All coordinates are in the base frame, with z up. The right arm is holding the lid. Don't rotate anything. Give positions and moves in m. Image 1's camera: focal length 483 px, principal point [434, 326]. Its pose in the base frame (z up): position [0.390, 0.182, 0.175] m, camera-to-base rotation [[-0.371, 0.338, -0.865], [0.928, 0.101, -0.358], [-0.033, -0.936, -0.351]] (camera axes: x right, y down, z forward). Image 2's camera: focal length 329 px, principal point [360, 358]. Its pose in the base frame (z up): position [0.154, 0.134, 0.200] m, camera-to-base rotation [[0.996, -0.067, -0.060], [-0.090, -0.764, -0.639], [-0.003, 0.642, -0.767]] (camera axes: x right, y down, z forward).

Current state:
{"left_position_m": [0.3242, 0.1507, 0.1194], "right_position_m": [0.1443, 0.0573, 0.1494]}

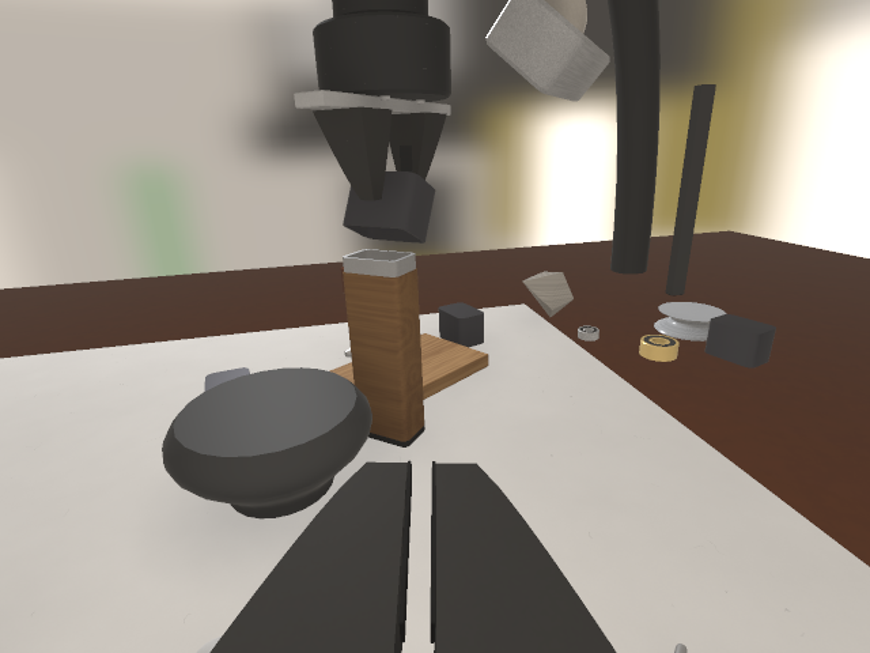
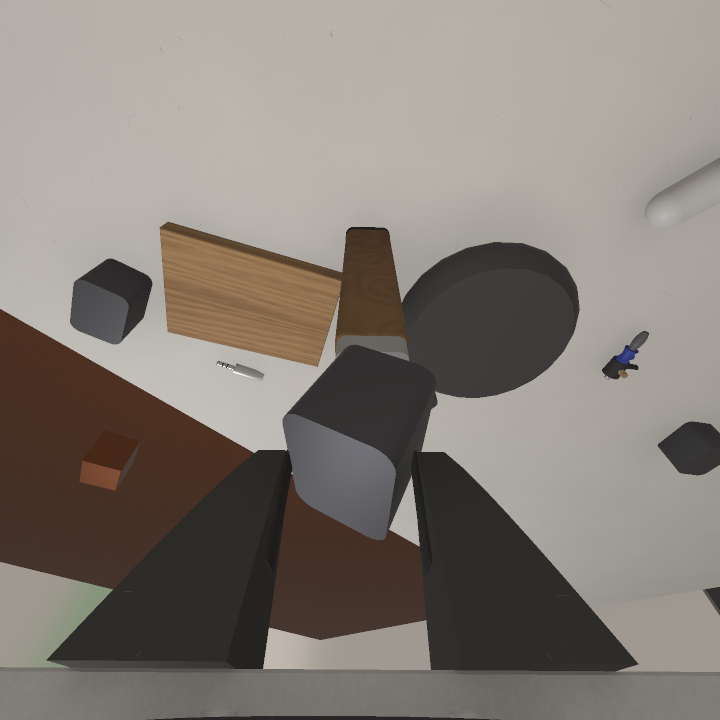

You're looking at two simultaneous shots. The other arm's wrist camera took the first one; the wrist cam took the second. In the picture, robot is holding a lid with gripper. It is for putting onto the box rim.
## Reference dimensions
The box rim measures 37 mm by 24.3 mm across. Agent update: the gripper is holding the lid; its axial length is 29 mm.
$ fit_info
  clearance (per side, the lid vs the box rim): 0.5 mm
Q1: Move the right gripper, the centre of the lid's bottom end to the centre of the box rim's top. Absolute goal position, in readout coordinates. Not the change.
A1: [0.1399, 0.0506, 0.1364]
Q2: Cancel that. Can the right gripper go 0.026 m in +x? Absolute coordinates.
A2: [0.1703, 0.0573, 0.1494]
